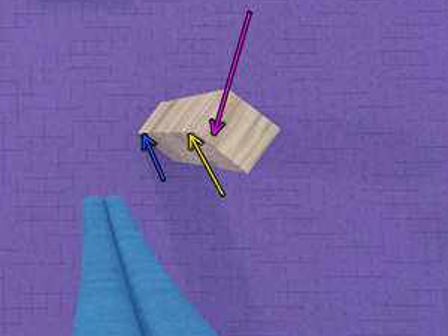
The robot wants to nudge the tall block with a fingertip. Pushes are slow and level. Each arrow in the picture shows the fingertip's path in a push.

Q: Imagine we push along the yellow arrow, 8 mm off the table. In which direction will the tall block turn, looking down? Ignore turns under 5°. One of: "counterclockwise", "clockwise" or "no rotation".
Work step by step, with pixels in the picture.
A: The push goes from [222, 194] to [190, 135].
In the picture, it goes mostly up.
The center of mass is at [196, 131]. Projected to the push's height, it's at [171, 131].
The push's line passes right of the center of mass.
Pushing up, right of the center of mass, turns it counterclockwise.
Answer: counterclockwise
